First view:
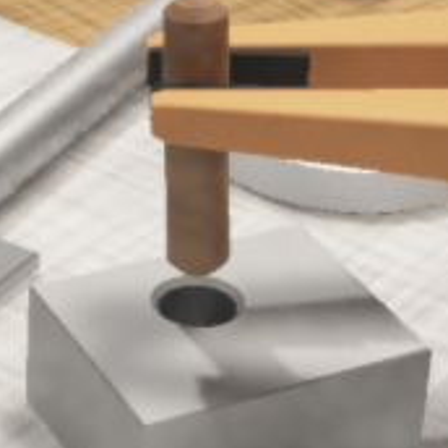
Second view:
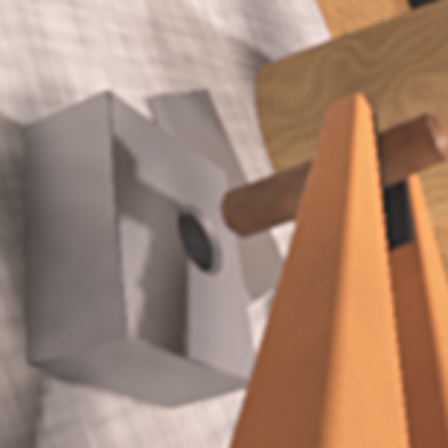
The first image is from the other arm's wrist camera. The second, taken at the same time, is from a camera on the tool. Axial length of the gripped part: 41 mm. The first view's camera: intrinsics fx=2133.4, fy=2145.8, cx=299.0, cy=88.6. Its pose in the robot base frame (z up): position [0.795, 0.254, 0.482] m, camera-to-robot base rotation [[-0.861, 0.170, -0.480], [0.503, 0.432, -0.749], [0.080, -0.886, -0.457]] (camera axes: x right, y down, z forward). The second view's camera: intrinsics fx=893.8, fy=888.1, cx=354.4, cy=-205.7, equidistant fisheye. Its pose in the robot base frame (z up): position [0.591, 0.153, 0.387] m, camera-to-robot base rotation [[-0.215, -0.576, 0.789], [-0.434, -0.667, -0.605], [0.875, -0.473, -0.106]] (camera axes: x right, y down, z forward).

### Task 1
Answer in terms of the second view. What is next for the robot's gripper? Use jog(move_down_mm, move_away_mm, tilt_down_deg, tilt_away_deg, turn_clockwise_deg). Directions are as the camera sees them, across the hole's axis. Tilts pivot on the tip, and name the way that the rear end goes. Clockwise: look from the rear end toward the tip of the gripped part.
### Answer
jog(2.0, 0.8, -2, -5, 0)
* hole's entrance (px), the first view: [197, 300]
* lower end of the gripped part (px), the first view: [198, 266]
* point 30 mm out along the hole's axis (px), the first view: [210, 118]
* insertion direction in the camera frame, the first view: [-0.08, 0.89, 0.46]
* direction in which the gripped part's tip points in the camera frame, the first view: [-0.01, 0.92, 0.40]
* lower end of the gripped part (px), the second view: [228, 217]
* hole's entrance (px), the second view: [200, 239]
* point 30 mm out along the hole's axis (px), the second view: [349, 181]
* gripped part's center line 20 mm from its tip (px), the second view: [332, 178]
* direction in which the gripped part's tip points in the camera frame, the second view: [-0.91, 0.42, 0.03]
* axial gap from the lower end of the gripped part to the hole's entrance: 0.0072 m
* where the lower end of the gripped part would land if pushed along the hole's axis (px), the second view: [194, 230]
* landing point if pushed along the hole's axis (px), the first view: [195, 308]
